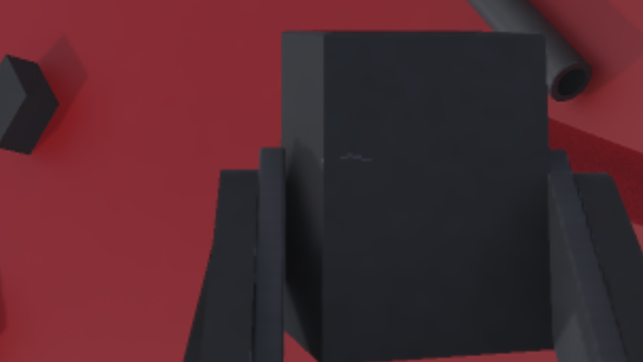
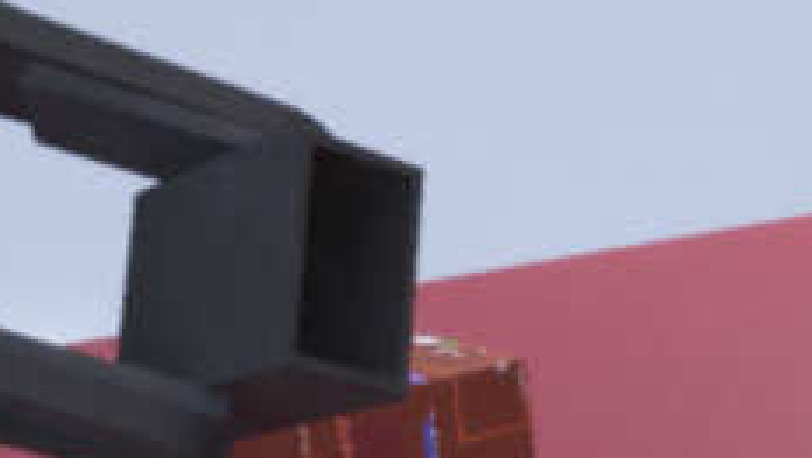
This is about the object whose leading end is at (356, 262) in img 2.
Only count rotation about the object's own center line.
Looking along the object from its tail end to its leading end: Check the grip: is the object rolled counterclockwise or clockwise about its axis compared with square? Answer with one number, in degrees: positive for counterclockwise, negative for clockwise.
-15.9

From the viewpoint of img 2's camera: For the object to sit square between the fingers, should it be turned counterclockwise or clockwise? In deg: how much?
15.9° clockwise

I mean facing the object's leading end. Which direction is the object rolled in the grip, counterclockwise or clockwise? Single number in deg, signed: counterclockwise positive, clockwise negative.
15.9
